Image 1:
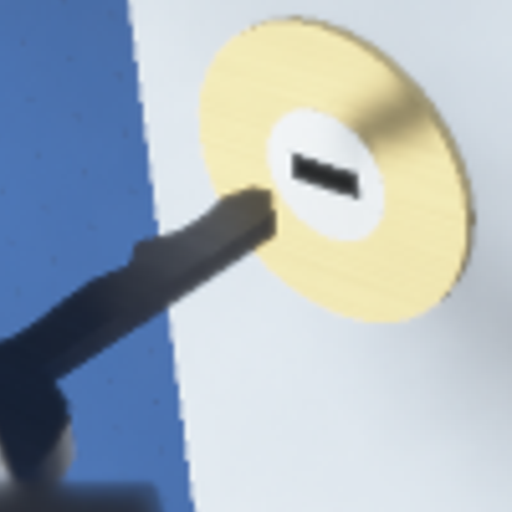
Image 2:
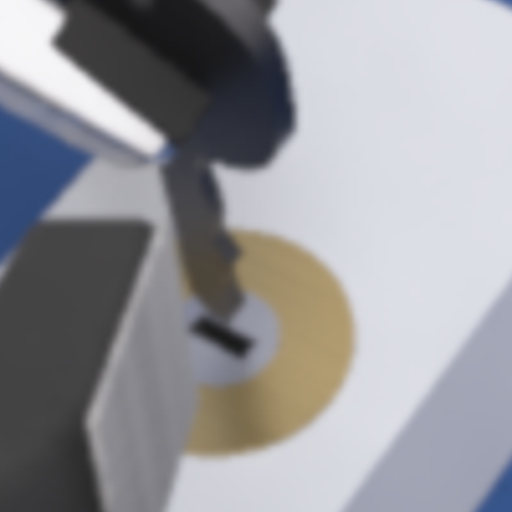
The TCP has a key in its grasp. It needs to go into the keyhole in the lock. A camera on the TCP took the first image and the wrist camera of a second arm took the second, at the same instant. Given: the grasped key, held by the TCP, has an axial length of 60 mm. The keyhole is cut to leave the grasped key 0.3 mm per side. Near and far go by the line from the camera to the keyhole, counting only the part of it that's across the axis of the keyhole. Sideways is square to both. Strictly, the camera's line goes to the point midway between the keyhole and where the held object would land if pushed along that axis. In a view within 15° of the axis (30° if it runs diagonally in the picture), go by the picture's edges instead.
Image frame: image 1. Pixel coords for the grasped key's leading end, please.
[265, 199]
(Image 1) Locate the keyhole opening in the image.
[325, 175]
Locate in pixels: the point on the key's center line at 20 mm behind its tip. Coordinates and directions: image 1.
[112, 299]
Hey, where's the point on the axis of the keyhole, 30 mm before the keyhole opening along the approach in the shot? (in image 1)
[98, 331]
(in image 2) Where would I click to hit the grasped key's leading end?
[226, 313]
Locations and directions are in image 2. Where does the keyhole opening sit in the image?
[221, 336]
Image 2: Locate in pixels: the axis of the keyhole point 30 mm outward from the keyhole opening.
[187, 176]
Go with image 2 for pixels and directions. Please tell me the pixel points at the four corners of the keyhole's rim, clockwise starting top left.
[201, 312], [257, 342], [242, 360], [186, 331]
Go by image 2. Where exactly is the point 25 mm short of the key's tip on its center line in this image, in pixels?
[195, 179]
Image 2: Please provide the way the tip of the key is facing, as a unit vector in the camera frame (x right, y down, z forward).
[0.02, 0.51, 0.86]
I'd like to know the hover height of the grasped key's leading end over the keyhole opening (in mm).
6.4
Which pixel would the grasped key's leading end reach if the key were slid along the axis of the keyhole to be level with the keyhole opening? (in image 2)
[233, 344]
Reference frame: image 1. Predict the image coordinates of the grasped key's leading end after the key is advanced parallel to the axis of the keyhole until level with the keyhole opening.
[310, 169]
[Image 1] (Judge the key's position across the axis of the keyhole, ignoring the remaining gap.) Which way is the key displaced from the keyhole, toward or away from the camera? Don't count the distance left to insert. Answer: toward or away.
away
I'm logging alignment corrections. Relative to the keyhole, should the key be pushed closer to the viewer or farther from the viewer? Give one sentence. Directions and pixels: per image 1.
It should be pushed closer to the viewer.
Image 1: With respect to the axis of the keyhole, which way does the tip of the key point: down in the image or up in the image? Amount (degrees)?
1° down
